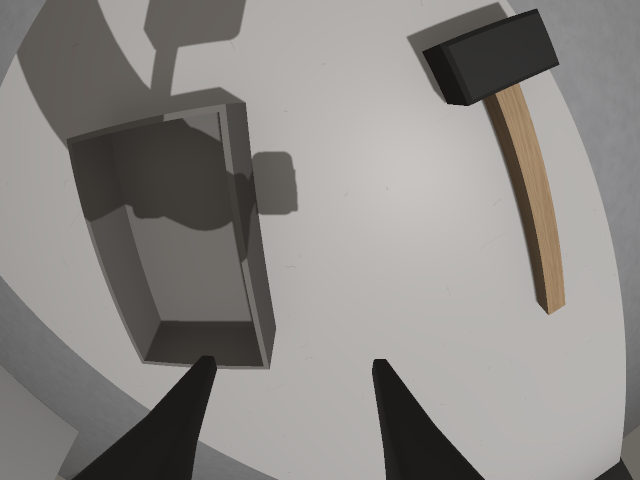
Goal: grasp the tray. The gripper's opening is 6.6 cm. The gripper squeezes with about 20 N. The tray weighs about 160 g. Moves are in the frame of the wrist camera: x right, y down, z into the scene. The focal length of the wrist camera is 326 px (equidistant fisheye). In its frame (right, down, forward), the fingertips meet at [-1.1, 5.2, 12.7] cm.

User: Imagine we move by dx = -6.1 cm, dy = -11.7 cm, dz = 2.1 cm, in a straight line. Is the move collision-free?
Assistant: Yes

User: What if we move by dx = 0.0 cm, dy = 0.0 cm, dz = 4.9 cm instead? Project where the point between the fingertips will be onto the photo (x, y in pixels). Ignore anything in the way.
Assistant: [299, 333]

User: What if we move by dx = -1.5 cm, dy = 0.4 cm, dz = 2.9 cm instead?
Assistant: [268, 351]

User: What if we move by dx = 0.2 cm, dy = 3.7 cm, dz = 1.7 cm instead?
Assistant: [301, 420]

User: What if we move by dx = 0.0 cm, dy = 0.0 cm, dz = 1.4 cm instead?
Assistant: [295, 355]
